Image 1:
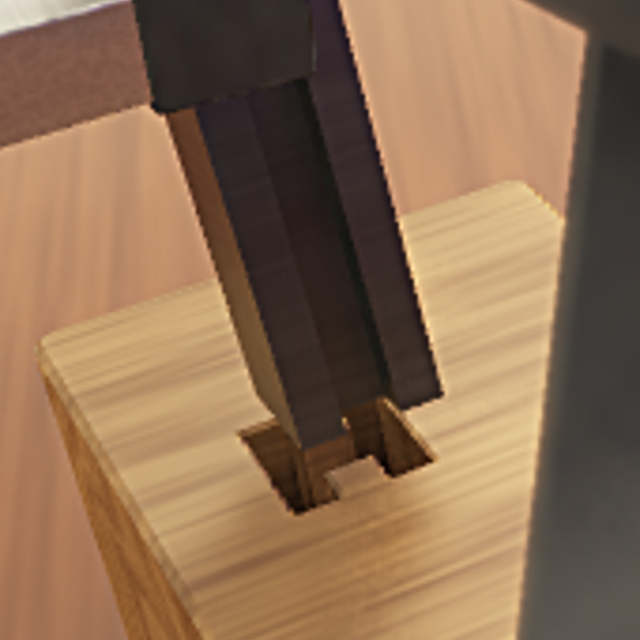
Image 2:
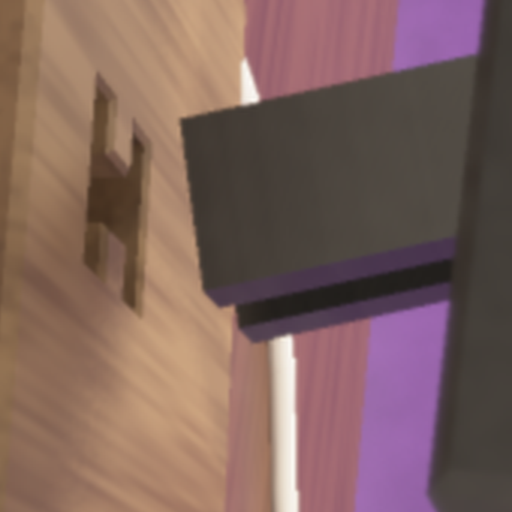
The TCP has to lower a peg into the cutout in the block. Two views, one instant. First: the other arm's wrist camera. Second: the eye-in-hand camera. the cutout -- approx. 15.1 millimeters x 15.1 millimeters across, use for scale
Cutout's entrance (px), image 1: (336, 446)
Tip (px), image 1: (348, 395)
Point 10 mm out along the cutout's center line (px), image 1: (319, 367)
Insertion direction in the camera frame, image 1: [0.04, 0.74, 0.67]
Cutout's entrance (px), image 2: (119, 198)
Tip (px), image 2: (216, 234)
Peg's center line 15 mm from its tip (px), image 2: (394, 195)
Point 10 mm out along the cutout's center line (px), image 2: (240, 194)
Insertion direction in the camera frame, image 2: [-1.00, 0.03, 0.02]
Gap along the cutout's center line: 8 mm
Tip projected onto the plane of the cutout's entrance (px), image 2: (123, 238)
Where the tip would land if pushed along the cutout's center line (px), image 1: (360, 456)
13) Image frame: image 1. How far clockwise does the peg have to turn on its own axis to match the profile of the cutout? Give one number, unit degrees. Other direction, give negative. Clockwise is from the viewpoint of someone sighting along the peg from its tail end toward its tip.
-1
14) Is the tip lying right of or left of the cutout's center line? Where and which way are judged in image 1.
Right
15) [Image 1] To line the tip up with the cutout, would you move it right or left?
Left
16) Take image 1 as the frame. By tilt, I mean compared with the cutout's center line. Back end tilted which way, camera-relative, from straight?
Away from the camera.
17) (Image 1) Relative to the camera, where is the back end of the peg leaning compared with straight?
Away from the camera
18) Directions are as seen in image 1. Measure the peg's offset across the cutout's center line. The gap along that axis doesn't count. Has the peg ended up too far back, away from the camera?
No
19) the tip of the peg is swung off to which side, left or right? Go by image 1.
right
